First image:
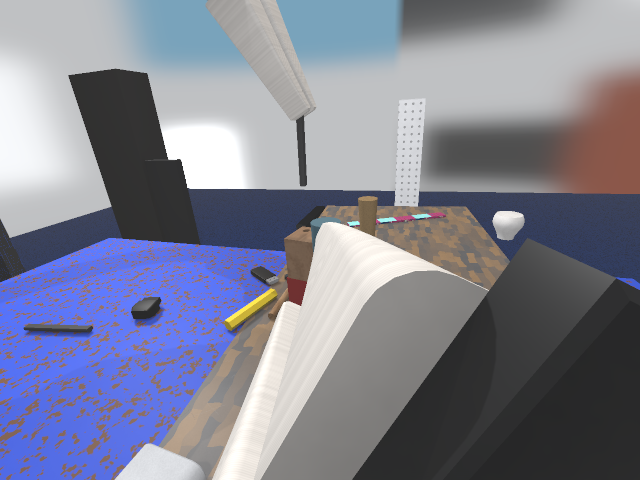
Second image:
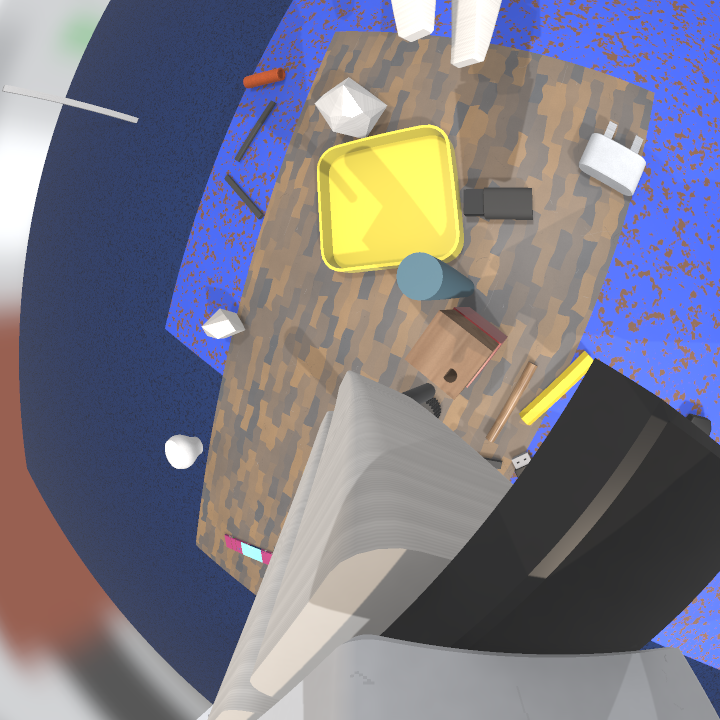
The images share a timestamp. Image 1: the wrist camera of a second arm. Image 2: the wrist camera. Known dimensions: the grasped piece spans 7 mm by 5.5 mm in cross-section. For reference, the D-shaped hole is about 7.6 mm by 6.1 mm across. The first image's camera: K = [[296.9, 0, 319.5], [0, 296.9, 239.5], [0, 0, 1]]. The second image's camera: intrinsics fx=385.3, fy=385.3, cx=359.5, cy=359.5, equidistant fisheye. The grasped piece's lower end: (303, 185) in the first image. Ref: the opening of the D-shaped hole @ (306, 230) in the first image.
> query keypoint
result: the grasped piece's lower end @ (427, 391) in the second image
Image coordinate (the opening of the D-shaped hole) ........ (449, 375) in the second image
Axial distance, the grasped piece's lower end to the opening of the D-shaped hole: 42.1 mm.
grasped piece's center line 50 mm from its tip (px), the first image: (300, 124)

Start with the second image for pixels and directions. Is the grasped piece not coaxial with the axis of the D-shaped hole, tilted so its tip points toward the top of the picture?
no
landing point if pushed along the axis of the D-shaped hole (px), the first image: (307, 230)
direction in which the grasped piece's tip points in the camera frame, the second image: [0.45, -0.06, 0.89]
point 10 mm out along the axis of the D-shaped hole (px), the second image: (445, 378)
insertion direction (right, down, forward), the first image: [0.06, 0.92, 0.38]
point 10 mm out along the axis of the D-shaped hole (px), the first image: (306, 220)

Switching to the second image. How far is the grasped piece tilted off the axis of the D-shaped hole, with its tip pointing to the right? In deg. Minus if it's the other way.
1.1

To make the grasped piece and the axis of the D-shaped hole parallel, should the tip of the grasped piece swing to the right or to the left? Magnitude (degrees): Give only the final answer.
left, 1.1 deg
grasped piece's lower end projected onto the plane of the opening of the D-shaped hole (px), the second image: (449, 374)

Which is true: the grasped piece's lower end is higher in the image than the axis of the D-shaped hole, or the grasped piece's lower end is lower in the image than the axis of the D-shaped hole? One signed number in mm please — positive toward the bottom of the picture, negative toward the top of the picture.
0

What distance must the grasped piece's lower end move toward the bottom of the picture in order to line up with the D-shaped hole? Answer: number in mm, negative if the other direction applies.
0
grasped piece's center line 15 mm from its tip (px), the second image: (416, 396)

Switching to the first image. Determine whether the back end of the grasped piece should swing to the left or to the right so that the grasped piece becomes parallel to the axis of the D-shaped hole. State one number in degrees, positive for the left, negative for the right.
1.4
